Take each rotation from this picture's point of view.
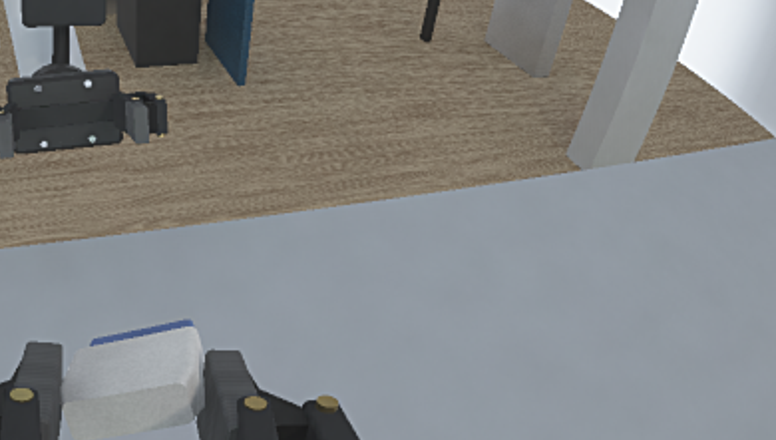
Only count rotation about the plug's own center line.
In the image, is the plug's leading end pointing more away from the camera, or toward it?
Away
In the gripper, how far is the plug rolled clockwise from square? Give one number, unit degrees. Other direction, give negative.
-19
